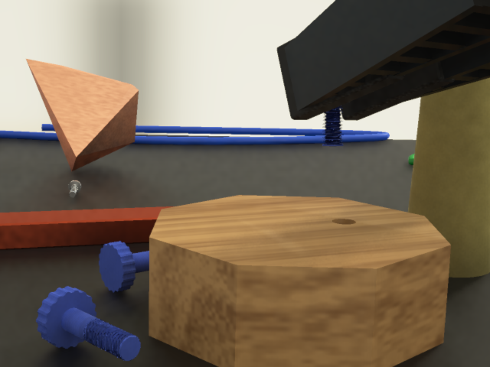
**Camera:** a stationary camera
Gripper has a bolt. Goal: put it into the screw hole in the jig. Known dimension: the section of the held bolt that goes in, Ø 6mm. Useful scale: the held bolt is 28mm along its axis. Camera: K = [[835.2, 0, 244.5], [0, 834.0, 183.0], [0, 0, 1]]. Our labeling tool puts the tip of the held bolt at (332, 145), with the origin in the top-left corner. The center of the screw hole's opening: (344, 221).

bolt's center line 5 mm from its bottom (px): (332, 127)
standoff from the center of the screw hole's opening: 20.0 mm
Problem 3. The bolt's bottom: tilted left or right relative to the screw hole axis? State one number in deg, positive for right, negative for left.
3
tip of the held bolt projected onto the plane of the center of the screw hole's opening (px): (329, 216)
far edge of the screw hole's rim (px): (344, 218)
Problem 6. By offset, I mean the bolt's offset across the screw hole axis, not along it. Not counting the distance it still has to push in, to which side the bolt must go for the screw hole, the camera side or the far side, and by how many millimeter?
To the camera side, 4.6 mm.
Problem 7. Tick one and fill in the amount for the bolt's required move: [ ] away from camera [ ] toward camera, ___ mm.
Toward camera, 4.6 mm
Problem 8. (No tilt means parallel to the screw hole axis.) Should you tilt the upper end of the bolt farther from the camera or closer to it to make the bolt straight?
closer
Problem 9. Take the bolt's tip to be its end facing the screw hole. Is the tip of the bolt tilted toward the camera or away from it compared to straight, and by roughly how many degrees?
Toward the camera, 7°
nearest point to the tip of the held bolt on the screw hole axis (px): (347, 149)
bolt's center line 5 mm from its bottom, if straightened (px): (333, 127)
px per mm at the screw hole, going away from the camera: 0.9
